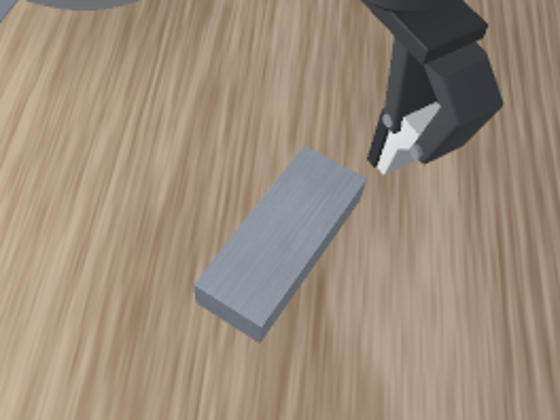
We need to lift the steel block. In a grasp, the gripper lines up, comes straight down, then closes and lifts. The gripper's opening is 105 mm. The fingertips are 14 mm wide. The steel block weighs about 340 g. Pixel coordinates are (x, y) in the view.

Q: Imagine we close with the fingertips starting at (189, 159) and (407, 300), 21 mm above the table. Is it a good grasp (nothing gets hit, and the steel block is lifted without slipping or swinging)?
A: No
